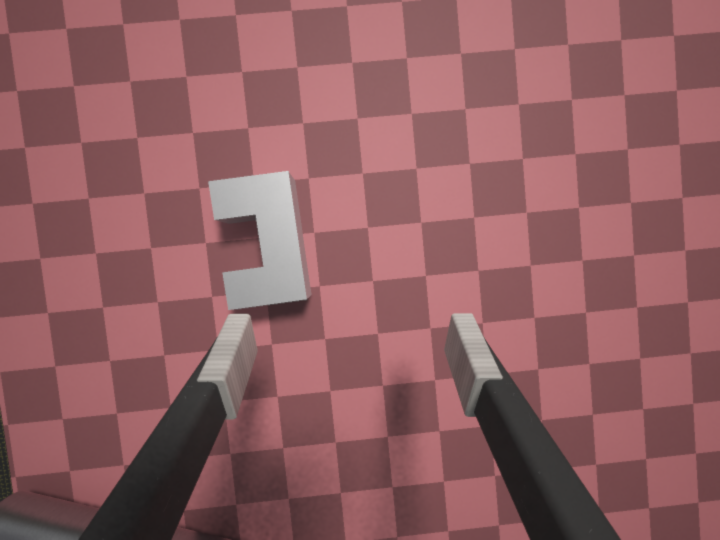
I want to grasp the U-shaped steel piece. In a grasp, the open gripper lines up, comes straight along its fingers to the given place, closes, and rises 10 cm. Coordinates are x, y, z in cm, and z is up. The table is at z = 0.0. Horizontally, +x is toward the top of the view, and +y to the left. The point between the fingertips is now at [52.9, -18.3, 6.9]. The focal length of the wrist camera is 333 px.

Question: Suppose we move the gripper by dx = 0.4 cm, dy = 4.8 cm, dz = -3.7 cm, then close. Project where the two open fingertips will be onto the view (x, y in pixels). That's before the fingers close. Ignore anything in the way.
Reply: [182, 310] and [337, 309]

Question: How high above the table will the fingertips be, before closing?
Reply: 3.3 cm

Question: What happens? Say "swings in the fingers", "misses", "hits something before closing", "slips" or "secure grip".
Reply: misses

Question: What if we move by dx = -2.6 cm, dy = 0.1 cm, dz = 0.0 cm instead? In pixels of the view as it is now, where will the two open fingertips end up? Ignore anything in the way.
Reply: [253, 394] and [444, 393]

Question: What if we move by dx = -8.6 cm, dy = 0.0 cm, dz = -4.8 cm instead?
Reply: [281, 463] and [421, 461]

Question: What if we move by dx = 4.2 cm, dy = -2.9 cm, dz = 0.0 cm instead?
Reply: [325, 231] and [518, 231]

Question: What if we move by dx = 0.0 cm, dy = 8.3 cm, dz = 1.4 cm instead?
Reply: [13, 343] and [234, 342]

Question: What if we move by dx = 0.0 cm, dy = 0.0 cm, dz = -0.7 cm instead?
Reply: [259, 329] and [442, 329]

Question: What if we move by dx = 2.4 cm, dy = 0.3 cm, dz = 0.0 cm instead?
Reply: [245, 274] and [439, 274]

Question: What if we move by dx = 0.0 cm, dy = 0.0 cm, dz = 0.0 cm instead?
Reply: [254, 334] and [447, 333]
